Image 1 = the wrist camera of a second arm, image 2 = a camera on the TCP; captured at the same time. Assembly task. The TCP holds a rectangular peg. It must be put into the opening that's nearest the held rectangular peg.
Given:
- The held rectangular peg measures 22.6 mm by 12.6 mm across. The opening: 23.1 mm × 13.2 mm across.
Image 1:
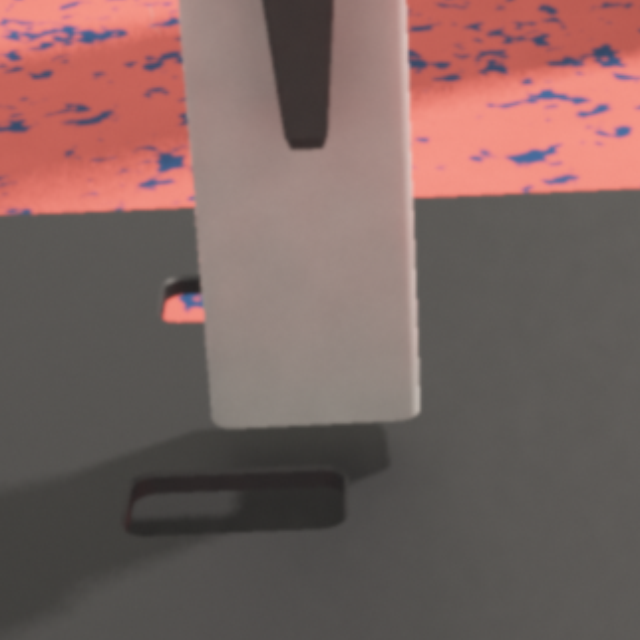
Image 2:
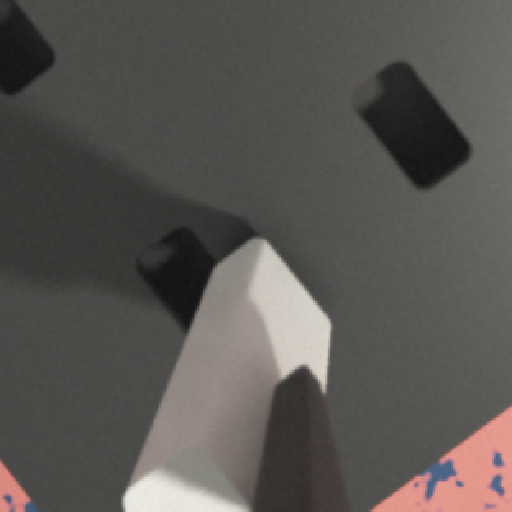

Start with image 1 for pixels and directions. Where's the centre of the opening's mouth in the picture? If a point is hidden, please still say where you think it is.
[236, 499]

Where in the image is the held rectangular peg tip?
[315, 394]

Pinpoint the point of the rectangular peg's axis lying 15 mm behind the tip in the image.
[308, 274]

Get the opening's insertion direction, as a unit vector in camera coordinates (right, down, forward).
[0.05, 0.90, 0.43]

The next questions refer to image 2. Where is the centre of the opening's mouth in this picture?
[194, 290]

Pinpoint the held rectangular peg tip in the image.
[271, 300]

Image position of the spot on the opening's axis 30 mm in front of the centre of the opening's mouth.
[164, 375]

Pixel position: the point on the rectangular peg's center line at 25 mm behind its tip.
[252, 379]

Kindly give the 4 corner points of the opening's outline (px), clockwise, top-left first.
[130, 263], [184, 222], [257, 318], [203, 358]

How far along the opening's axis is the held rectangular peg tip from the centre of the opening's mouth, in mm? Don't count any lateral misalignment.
6 mm

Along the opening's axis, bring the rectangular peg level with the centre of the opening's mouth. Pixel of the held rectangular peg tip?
[273, 286]

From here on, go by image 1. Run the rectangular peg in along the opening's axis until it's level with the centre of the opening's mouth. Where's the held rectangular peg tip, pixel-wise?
[318, 440]

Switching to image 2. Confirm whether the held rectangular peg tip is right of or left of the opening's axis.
right

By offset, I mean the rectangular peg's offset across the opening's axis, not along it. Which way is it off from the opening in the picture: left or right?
Right

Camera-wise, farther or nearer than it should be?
Nearer

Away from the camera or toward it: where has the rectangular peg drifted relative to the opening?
Toward it

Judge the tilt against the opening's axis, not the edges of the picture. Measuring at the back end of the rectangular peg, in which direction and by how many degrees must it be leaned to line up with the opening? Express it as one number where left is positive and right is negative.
-2°

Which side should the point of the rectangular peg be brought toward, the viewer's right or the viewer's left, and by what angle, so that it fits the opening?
The viewer's left, 2°

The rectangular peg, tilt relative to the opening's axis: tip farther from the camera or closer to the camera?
closer

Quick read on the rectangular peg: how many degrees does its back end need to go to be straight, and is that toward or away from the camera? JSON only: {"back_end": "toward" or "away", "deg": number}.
{"back_end": "toward", "deg": 3}
